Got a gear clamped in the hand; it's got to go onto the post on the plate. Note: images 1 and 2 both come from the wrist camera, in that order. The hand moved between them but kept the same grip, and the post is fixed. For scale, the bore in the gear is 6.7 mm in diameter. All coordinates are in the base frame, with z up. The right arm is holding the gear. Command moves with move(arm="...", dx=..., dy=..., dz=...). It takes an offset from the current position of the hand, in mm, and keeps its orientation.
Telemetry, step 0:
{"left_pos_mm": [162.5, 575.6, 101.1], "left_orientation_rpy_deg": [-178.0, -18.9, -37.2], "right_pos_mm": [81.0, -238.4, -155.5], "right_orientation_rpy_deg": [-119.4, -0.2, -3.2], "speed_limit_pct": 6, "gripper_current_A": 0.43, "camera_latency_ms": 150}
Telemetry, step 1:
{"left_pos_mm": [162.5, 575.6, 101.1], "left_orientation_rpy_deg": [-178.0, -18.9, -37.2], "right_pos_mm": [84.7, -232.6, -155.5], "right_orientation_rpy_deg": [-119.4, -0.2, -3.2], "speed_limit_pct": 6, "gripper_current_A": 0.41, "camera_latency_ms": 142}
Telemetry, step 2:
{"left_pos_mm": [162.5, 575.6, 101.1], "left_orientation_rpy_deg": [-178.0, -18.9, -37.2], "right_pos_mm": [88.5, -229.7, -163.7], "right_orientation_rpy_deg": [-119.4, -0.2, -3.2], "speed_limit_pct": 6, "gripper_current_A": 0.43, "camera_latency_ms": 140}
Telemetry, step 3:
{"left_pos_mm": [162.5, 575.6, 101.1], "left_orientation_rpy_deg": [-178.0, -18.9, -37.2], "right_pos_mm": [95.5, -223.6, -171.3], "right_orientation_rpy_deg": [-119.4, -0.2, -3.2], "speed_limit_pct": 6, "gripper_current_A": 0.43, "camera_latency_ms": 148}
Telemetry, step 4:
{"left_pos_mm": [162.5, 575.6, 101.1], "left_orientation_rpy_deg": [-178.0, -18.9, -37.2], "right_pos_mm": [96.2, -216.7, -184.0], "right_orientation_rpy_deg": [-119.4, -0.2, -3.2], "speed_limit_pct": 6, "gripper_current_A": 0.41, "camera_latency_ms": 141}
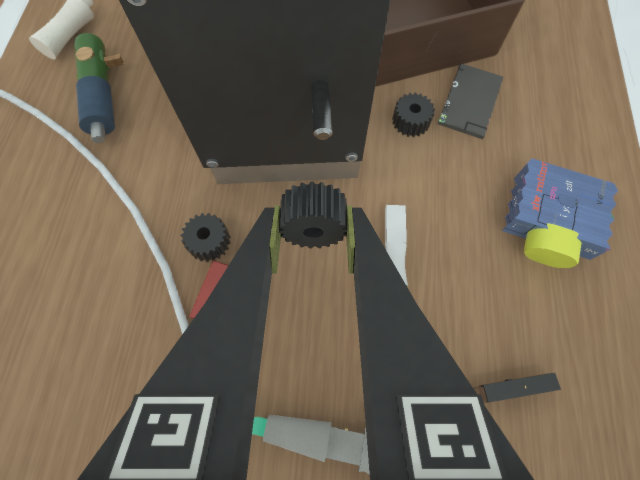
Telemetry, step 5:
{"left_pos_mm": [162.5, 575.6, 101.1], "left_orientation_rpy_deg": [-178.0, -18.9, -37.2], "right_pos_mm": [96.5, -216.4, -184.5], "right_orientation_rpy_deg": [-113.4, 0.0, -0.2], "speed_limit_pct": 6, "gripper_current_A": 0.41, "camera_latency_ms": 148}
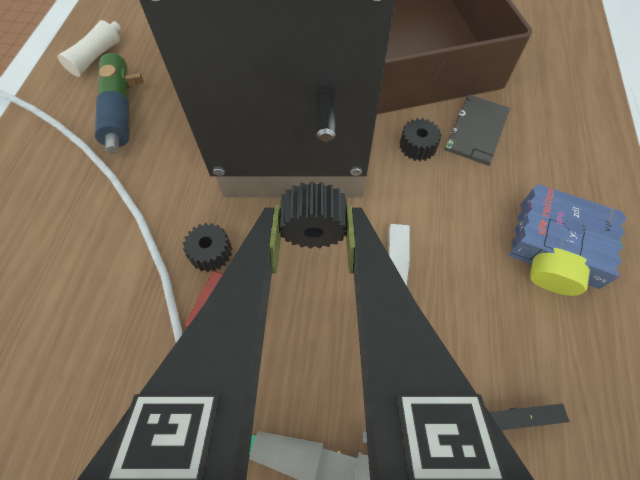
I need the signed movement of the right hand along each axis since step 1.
[11.8, 16.2, -29.0]
